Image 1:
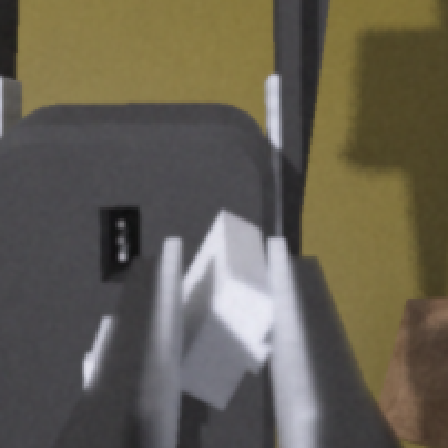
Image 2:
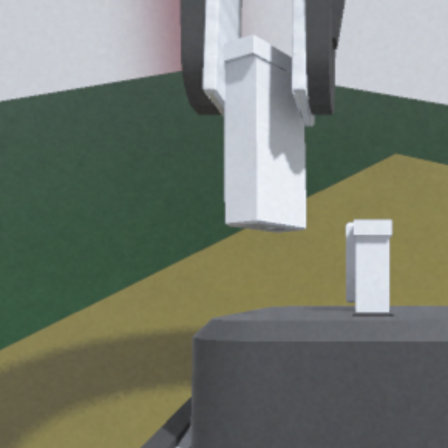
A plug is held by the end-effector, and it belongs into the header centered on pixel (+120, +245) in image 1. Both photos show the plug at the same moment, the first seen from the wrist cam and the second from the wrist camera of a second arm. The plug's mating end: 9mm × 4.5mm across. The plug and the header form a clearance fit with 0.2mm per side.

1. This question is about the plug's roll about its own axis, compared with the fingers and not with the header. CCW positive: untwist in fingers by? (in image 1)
+29°

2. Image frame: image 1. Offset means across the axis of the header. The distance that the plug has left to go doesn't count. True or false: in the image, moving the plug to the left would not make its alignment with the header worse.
True

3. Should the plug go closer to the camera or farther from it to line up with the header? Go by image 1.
Farther

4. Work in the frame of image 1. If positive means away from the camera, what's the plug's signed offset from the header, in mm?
-5 mm

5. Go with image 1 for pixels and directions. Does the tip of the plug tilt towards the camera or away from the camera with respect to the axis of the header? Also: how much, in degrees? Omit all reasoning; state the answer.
1° towards

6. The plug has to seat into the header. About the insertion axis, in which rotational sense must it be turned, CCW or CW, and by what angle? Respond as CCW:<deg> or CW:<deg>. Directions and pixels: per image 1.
CCW:29

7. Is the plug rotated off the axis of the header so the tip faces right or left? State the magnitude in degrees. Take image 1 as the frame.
2° left

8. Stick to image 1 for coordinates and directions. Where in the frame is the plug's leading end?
(221, 254)

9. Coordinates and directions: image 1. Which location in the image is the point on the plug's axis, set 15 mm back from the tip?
(224, 316)

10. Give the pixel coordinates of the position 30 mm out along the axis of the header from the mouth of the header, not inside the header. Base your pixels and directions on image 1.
(77, 368)

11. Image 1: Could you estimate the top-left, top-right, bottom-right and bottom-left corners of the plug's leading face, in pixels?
(222, 208), (259, 227), (219, 299), (183, 280)

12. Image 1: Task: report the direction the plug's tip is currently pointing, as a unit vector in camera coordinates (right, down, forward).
[-0.03, -0.11, 0.99]

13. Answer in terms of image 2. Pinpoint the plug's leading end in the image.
(267, 228)

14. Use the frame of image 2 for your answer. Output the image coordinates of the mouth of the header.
(373, 314)

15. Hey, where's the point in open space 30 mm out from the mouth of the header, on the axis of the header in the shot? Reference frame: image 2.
(373, 65)

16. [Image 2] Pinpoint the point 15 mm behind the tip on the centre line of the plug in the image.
(266, 100)

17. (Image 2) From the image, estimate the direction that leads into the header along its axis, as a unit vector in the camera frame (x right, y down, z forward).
[0.00, 1.00, -0.06]

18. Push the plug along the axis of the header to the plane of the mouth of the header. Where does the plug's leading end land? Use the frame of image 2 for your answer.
(266, 315)

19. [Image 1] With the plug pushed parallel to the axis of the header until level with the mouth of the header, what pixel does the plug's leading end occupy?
(221, 224)

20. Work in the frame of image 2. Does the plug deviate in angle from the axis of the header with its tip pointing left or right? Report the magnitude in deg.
1° right

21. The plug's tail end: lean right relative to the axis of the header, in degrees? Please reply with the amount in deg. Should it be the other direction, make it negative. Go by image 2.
-1
